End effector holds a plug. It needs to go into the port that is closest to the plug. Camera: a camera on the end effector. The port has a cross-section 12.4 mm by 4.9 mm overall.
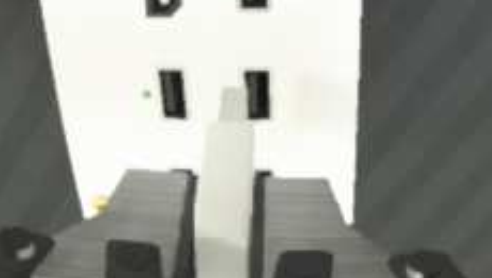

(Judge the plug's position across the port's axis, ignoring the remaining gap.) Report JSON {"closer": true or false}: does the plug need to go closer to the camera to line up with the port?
{"closer": false}
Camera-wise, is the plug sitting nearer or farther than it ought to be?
nearer
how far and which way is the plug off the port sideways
4 mm left
